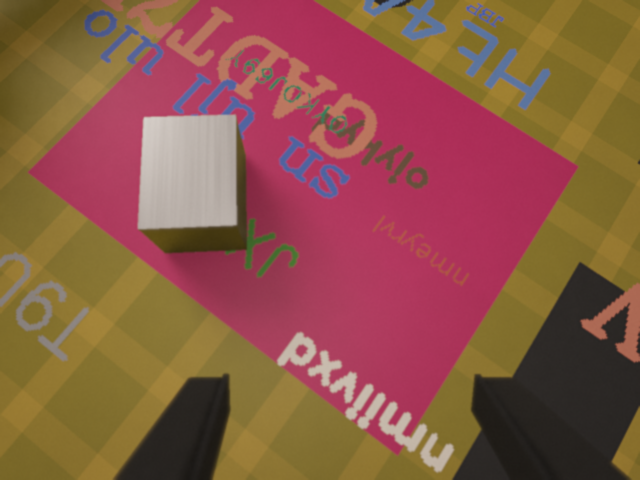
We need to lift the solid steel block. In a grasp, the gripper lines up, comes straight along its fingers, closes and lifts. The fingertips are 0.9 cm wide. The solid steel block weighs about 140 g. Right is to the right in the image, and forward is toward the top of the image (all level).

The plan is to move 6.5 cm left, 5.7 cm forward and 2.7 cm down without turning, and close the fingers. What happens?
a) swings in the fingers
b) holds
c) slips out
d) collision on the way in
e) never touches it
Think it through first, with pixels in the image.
Open fingertips: (26, 183) and (202, 185)
Their height above the table: 0.7 cm
Way in: a finger hits the solid steel block at (188, 213).
Answer: d
